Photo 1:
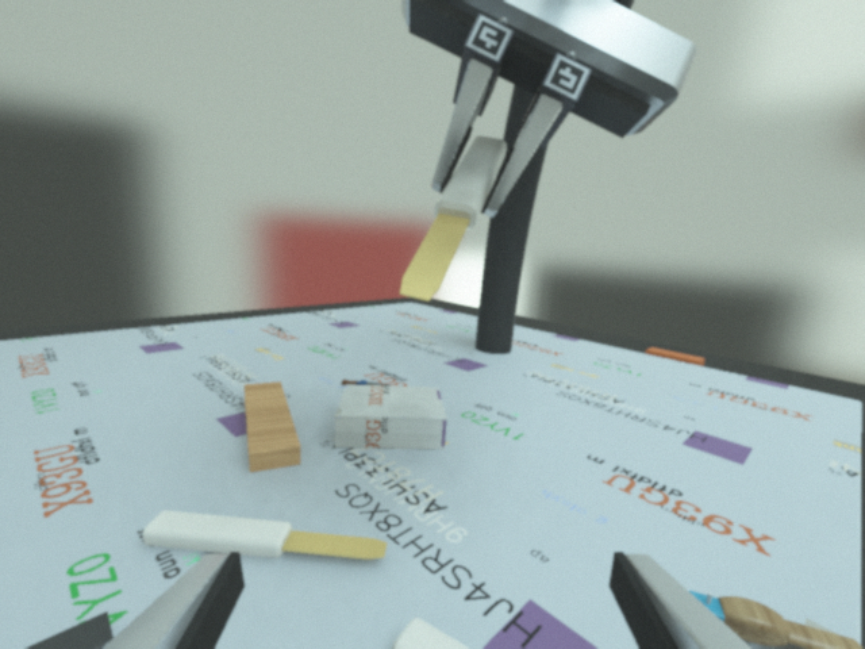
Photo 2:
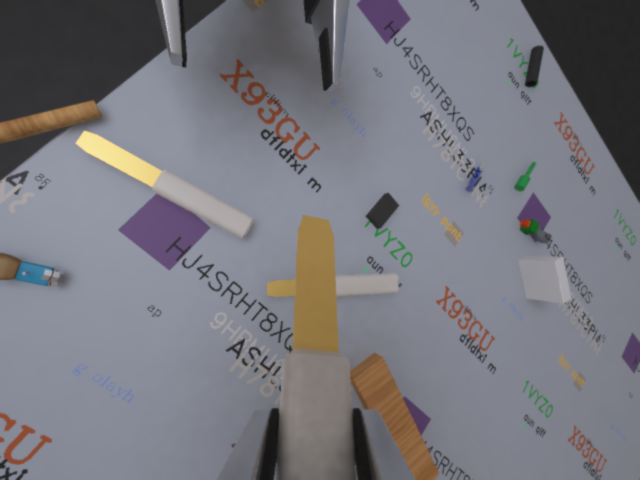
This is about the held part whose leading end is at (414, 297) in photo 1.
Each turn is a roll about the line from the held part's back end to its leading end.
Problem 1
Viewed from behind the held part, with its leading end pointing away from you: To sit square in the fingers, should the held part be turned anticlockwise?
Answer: yes
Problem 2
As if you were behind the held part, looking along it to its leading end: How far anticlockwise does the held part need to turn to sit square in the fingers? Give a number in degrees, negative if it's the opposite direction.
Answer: 17
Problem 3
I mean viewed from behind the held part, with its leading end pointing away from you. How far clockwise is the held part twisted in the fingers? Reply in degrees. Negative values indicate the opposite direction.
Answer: 17
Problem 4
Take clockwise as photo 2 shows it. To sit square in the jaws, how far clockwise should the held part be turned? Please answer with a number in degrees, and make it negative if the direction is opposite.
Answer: -17
